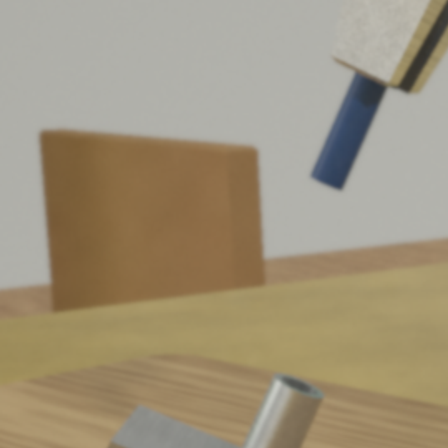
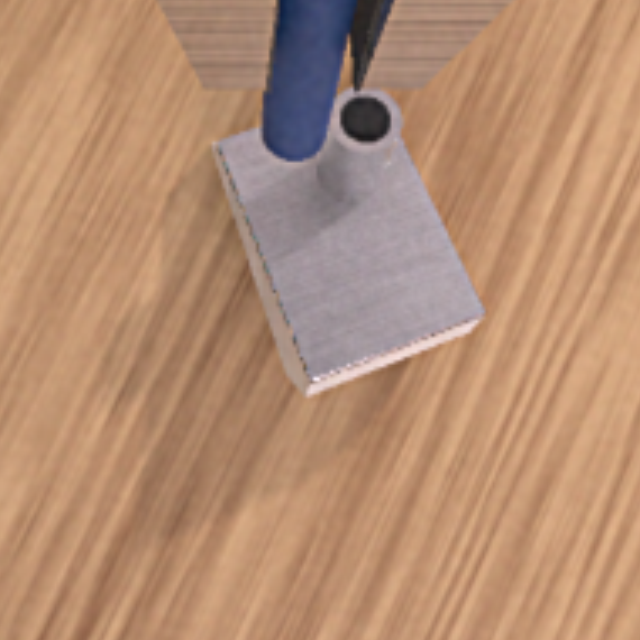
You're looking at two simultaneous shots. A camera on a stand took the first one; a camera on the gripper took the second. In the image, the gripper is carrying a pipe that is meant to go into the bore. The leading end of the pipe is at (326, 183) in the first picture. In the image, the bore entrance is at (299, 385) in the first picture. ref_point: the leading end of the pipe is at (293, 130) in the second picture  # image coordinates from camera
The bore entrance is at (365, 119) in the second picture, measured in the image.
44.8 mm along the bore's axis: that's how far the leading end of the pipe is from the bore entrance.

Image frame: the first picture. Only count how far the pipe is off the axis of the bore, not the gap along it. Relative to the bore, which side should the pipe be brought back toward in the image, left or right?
Right

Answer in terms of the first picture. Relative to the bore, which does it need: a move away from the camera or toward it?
toward

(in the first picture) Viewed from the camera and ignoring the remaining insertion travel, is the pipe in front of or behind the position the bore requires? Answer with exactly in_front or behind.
behind

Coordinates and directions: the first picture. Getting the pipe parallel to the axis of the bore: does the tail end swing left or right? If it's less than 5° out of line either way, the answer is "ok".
ok
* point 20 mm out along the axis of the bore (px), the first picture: (332, 310)
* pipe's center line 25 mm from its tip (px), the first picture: (366, 91)
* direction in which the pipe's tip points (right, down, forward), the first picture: [-0.42, 0.90, 0.15]
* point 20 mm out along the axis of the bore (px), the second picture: (380, 70)
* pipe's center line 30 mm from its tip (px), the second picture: (310, 23)
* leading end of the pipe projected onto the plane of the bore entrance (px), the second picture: (277, 232)
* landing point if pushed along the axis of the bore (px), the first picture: (255, 343)

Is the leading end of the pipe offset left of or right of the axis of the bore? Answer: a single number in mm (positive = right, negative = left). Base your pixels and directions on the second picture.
-10.2
